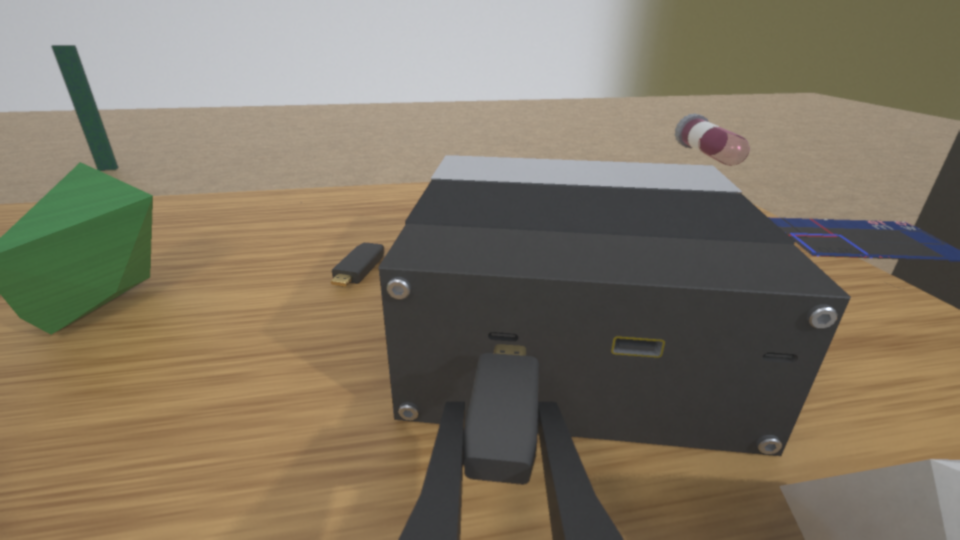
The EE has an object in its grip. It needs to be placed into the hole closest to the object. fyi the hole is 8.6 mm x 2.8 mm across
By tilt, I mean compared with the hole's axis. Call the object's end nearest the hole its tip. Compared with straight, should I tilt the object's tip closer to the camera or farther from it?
Closer to the camera.
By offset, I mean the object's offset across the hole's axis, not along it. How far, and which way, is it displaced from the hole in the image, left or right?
2.2 mm right
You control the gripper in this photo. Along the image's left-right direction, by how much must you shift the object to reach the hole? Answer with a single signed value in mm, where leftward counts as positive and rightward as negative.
+2.2 mm
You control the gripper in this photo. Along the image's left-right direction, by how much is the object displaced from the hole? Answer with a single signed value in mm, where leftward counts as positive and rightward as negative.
-2.2 mm
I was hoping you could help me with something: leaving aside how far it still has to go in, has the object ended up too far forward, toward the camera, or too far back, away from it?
forward
